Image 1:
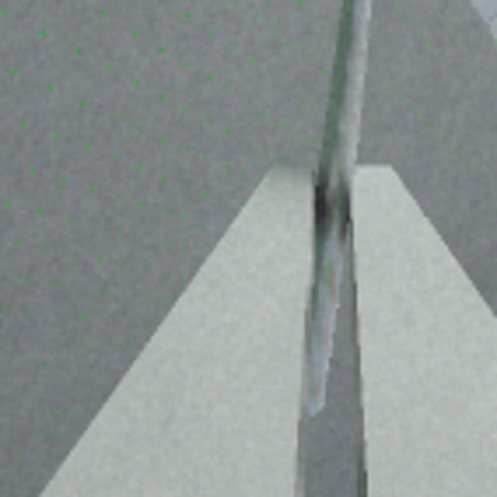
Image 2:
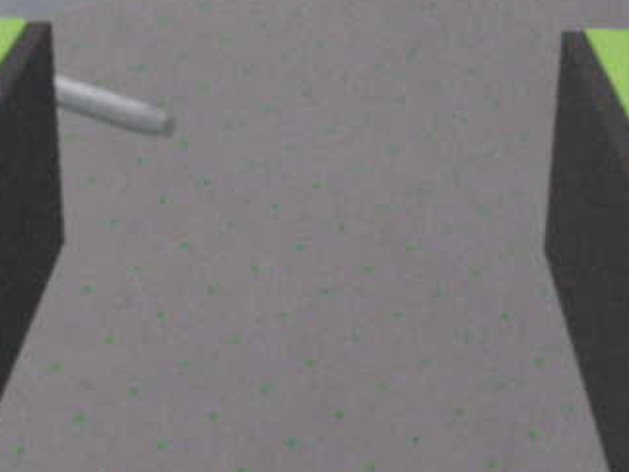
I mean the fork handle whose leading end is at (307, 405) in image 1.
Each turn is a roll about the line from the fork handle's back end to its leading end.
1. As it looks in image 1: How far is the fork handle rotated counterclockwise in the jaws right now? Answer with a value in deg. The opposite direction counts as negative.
11
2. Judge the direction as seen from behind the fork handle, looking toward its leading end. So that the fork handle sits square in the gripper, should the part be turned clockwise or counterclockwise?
clockwise
